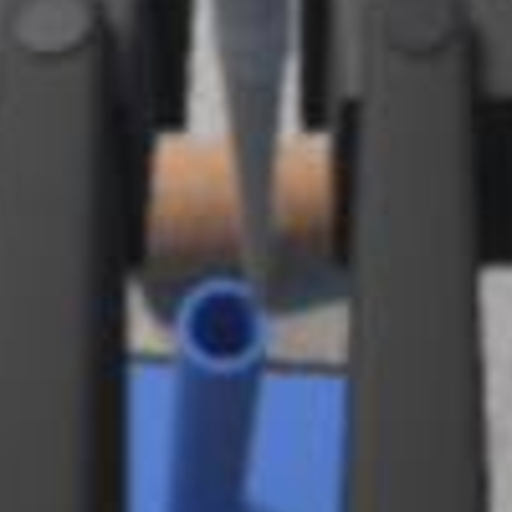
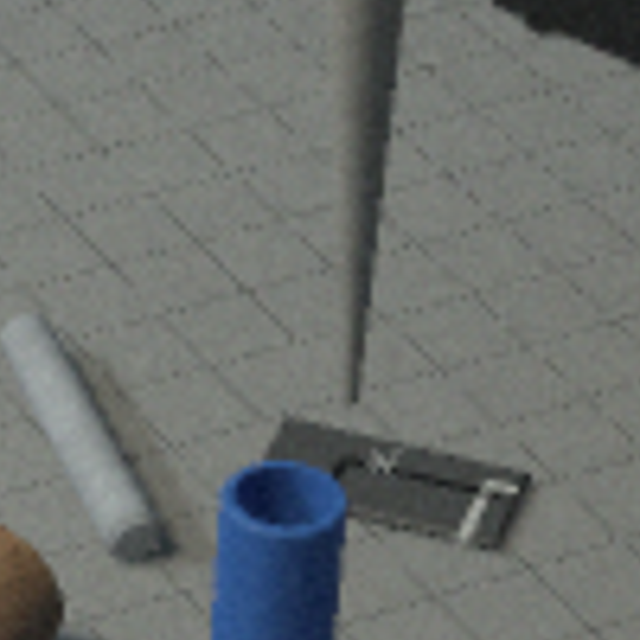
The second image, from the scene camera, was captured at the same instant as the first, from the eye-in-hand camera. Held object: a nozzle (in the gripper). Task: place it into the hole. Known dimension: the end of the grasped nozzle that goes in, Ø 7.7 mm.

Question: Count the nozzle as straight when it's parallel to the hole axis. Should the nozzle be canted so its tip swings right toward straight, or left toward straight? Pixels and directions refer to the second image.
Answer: Left
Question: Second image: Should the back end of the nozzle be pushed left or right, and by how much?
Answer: Right, 2°
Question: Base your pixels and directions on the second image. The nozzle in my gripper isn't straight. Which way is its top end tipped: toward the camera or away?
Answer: Toward the camera.
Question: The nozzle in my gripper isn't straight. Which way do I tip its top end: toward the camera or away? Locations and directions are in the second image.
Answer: Away from the camera.
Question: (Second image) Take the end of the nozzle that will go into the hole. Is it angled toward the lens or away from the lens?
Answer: Away from the lens
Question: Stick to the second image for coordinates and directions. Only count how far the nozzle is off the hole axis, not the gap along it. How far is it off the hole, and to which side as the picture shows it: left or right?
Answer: 6 mm to the right
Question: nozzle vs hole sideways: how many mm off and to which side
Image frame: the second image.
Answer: 6 mm, right
